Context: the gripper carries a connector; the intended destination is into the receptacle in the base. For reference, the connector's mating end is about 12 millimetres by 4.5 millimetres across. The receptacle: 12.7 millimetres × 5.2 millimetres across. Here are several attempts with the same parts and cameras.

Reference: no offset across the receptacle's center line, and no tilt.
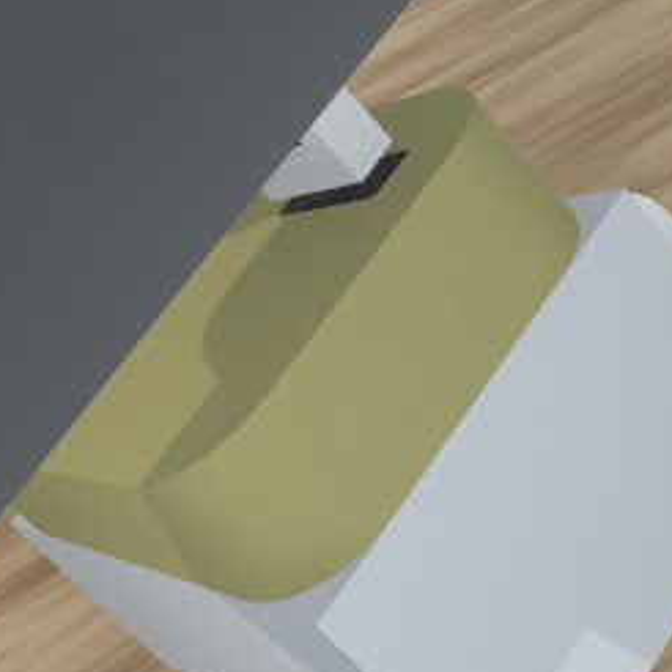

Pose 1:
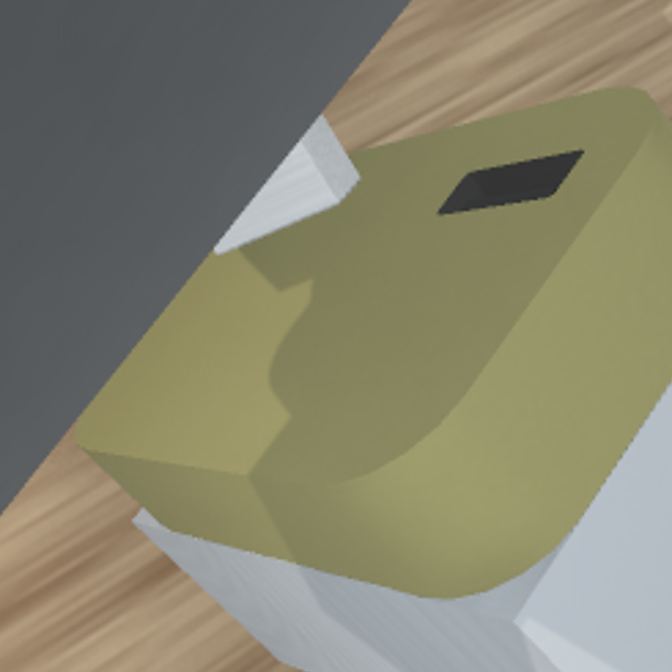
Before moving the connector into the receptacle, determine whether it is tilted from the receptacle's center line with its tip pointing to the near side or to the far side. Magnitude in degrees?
10° to the near side
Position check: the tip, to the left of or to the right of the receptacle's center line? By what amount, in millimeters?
13.9 mm left
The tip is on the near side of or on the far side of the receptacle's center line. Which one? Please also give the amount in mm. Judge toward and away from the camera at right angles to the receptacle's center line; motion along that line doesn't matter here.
6.0 mm to the near side
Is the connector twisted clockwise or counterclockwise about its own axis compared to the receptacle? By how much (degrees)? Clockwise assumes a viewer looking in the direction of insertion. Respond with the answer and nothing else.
23° counterclockwise
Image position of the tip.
[287, 219]
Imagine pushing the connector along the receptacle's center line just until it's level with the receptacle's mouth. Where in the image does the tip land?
[383, 322]

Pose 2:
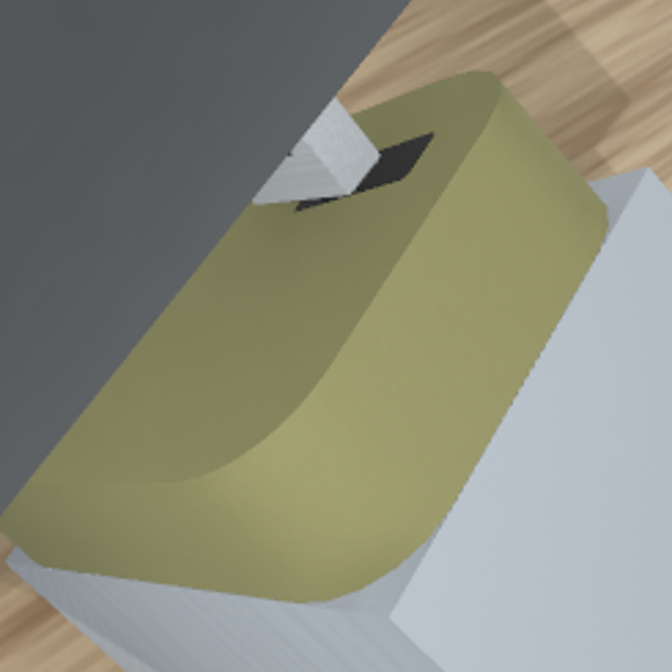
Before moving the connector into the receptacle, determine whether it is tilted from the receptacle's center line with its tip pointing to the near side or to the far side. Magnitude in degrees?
4° to the far side
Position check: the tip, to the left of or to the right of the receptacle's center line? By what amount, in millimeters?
3.0 mm left
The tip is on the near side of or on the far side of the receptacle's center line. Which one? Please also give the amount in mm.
3.4 mm to the far side
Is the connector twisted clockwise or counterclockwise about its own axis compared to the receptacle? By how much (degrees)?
7° clockwise
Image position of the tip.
[316, 182]
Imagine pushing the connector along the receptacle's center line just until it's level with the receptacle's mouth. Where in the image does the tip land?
[321, 188]

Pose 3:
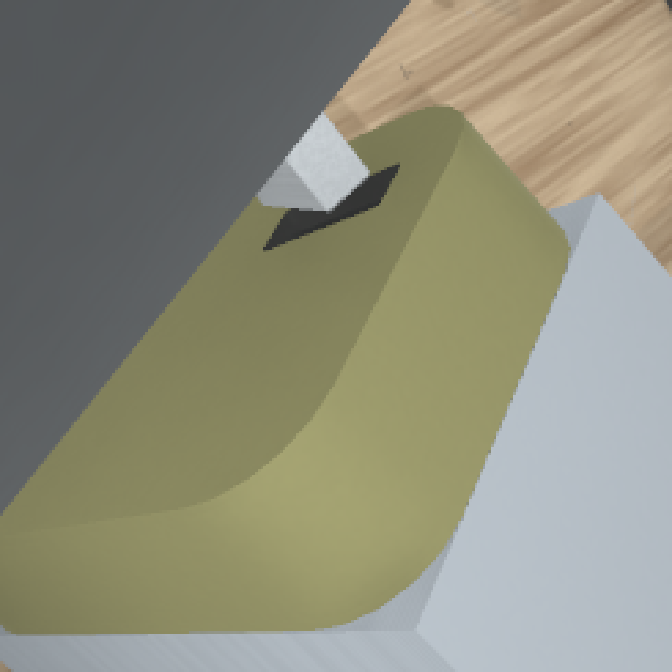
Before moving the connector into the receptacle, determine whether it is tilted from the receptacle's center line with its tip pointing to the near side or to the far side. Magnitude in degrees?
2° to the near side
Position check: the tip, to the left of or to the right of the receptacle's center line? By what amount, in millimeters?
0.1 mm right
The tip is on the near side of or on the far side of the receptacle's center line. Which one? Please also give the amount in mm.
0.1 mm to the far side
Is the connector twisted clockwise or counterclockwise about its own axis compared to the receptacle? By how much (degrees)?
29° clockwise
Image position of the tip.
[315, 191]
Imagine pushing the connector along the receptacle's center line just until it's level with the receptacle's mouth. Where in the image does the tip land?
[329, 207]

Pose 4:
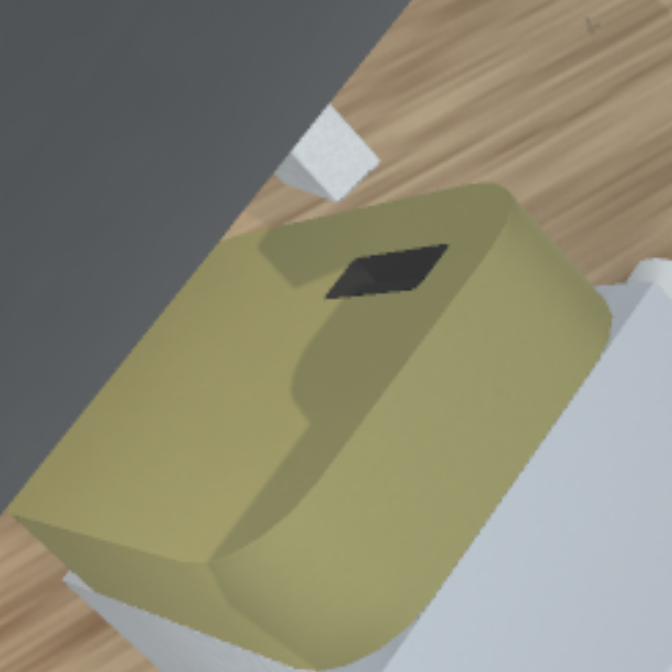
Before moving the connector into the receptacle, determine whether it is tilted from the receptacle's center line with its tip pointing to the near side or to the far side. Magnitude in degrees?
2° to the far side
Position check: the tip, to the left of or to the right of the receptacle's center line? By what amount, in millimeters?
2.2 mm right
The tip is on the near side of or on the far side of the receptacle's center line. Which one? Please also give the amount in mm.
3.8 mm to the near side
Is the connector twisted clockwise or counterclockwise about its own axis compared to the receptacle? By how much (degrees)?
21° clockwise
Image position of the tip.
[330, 174]
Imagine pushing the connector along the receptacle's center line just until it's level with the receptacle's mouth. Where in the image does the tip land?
[417, 268]

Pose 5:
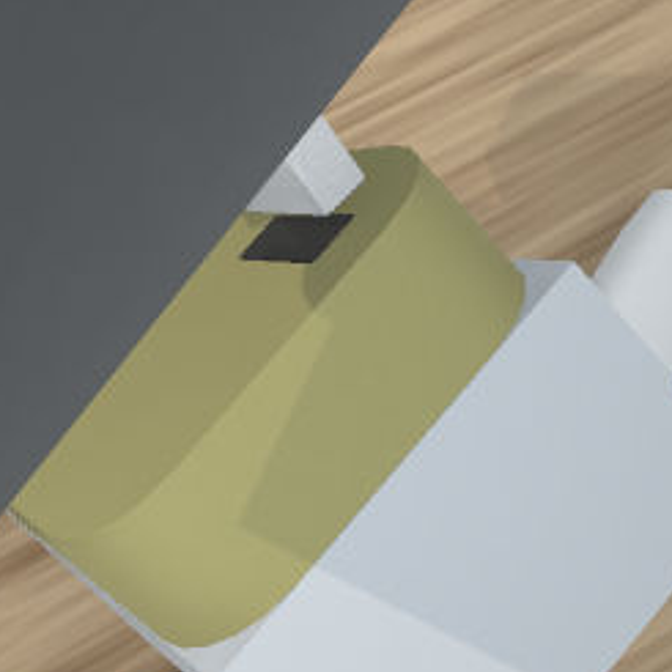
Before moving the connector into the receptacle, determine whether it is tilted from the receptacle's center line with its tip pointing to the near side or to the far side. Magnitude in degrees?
2° to the far side
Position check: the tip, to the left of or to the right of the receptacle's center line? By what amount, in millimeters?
2.8 mm right
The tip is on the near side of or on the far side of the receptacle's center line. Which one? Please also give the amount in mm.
1.1 mm to the far side
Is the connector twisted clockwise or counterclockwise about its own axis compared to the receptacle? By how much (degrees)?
1° counterclockwise
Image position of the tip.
[304, 196]
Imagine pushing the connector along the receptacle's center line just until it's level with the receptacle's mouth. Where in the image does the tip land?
[317, 210]

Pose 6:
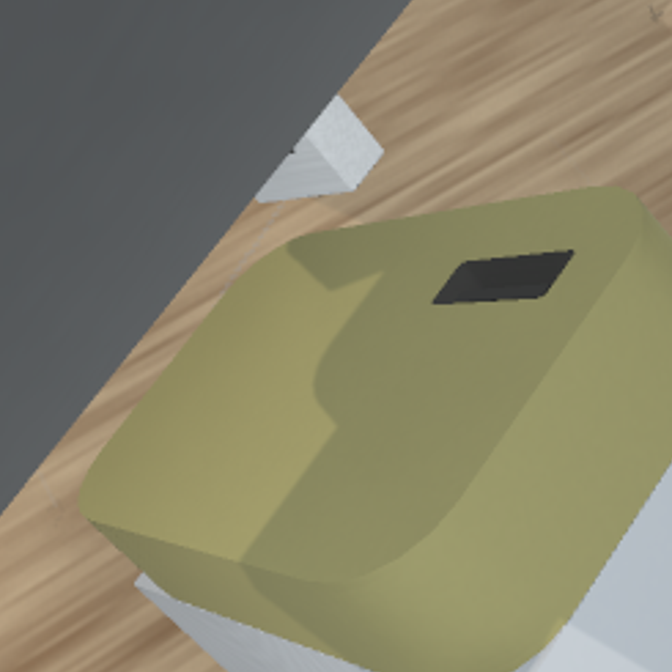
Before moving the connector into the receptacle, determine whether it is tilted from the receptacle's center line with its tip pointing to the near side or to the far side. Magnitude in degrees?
3° to the far side
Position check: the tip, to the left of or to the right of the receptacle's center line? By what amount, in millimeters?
5.2 mm left
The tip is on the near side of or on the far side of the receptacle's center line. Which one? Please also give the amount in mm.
0.3 mm to the far side
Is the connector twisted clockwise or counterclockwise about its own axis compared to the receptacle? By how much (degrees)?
0°
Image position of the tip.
[320, 179]
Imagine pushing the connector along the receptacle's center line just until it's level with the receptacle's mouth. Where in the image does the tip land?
[446, 317]

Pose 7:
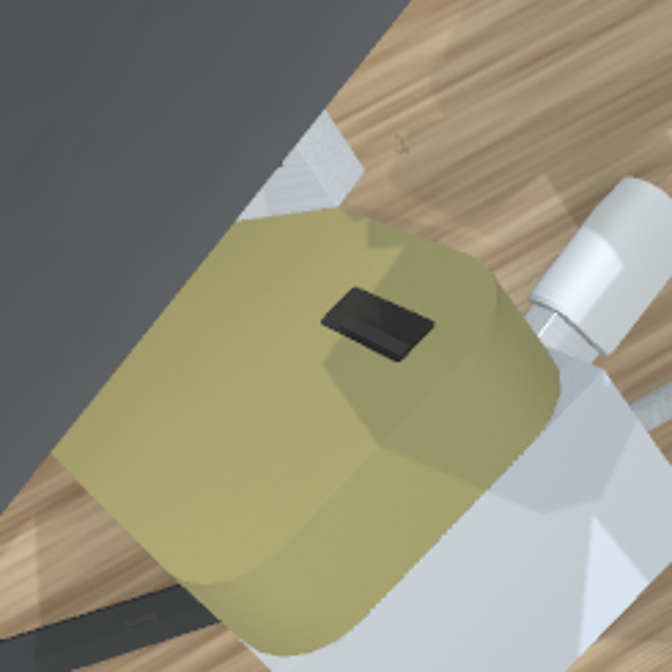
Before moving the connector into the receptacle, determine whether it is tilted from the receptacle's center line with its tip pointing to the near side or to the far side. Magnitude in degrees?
8° to the near side
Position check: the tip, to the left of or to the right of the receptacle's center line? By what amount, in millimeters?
1.4 mm right
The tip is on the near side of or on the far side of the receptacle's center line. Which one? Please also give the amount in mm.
8.8 mm to the near side
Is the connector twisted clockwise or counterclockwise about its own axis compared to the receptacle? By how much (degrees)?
21° counterclockwise
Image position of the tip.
[296, 198]
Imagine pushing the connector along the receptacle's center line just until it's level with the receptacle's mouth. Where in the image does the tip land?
[426, 362]
